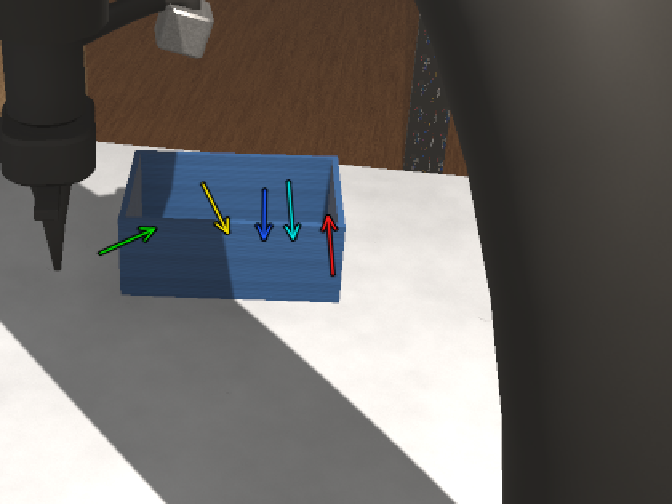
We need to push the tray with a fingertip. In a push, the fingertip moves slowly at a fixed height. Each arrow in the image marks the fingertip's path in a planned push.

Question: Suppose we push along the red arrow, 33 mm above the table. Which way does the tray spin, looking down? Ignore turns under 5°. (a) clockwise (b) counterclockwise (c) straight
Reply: b
